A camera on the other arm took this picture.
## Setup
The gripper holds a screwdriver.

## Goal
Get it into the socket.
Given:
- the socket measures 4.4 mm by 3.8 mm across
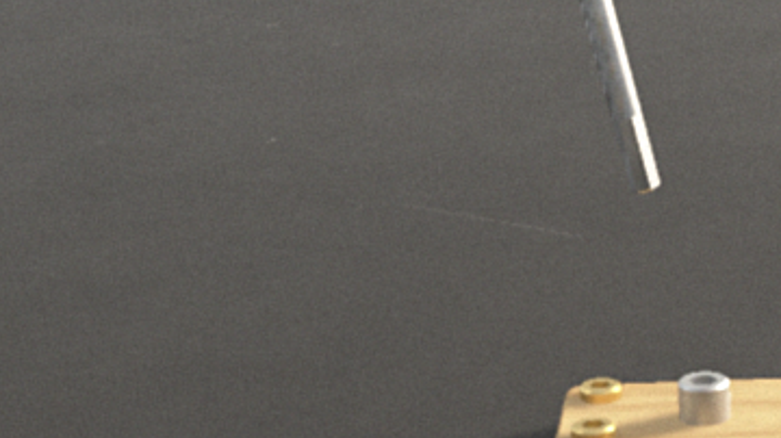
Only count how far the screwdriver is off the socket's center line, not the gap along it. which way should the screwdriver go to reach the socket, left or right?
right

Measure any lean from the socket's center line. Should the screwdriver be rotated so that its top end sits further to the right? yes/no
yes

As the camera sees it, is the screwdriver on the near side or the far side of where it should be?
the near side

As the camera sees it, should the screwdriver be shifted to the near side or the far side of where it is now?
the far side
